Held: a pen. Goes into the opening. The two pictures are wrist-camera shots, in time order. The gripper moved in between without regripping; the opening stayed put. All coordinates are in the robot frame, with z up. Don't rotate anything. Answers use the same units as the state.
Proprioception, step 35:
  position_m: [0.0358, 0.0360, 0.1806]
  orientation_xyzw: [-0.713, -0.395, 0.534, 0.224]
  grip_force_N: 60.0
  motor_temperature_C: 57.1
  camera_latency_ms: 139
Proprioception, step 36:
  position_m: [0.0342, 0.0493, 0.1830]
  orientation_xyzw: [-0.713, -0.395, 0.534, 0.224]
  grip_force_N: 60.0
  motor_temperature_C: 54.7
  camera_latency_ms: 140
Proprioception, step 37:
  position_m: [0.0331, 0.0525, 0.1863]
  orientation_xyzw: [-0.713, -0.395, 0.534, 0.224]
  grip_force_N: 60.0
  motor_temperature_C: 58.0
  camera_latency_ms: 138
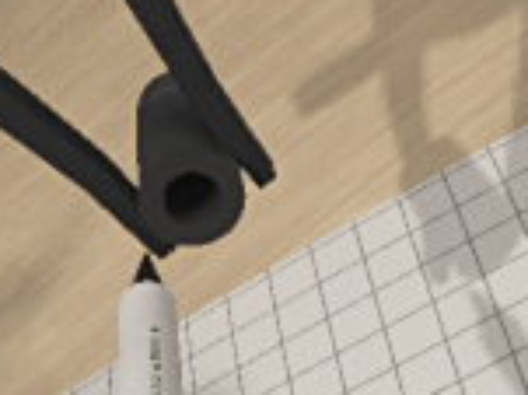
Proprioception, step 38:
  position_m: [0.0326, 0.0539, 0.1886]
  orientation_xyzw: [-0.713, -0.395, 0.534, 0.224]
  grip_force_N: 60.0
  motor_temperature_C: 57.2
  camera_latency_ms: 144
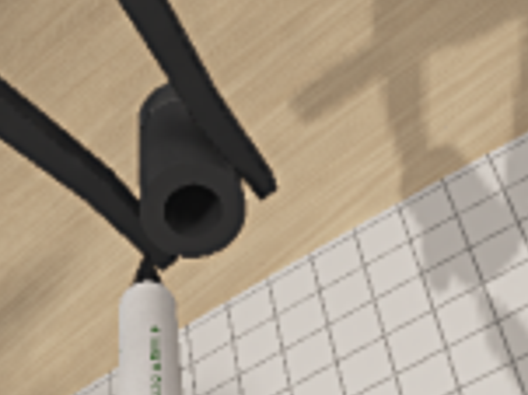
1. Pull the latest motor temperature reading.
57.2 C

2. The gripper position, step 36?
[0.0342, 0.0493, 0.1830]

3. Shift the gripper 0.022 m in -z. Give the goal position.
[0.0326, 0.0539, 0.1666]
